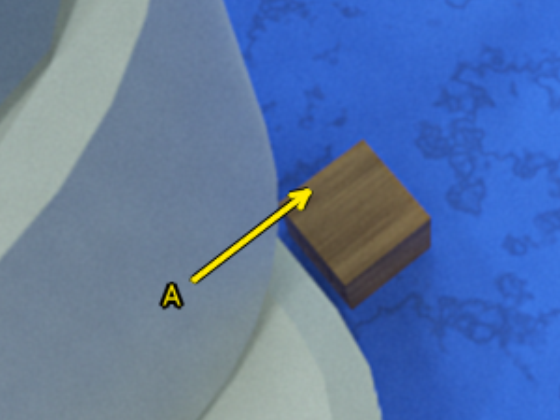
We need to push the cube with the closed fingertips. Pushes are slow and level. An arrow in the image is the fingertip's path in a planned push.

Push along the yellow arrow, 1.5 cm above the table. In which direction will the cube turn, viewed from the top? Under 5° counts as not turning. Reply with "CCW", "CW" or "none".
CW
